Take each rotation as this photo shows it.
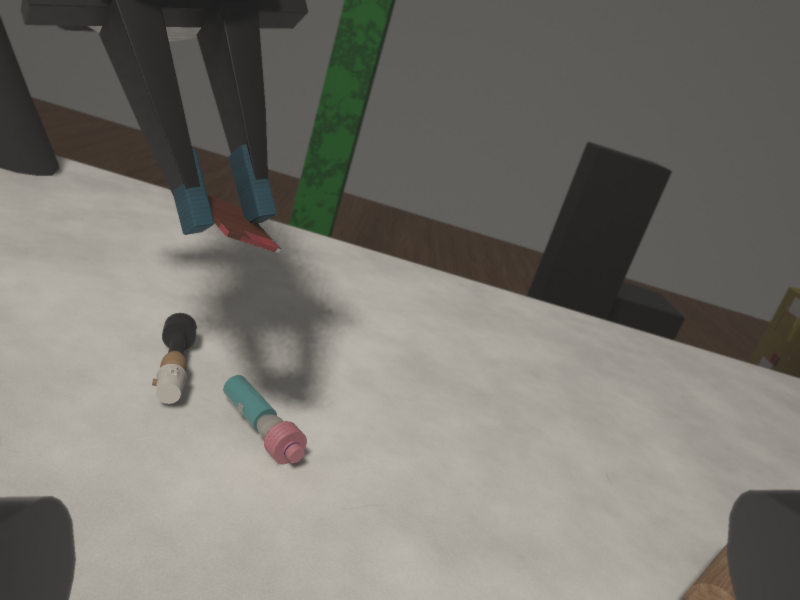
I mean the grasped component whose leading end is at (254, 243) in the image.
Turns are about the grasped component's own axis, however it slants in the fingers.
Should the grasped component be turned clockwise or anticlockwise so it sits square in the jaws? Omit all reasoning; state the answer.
anticlockwise
